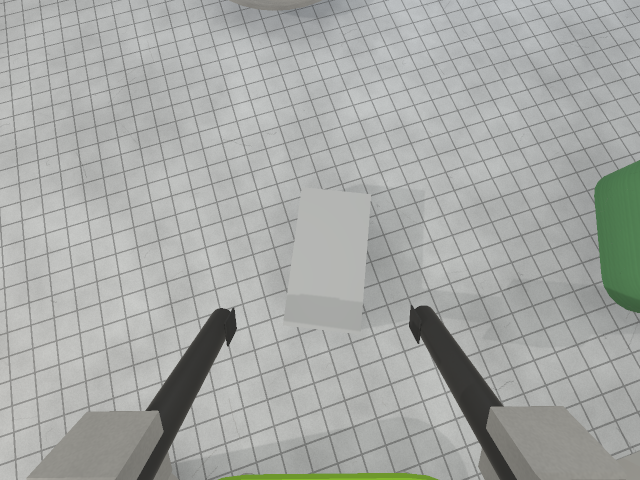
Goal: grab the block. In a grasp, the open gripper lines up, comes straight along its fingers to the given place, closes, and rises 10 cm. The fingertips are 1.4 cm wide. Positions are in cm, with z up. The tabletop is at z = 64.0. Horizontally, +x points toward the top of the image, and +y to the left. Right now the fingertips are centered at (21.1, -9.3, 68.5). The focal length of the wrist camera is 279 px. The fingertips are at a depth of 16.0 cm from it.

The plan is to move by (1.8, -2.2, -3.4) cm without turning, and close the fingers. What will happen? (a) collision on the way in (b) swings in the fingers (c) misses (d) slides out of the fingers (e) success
e

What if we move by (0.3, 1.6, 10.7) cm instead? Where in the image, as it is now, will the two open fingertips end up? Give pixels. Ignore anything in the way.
(0, 328) and (490, 322)
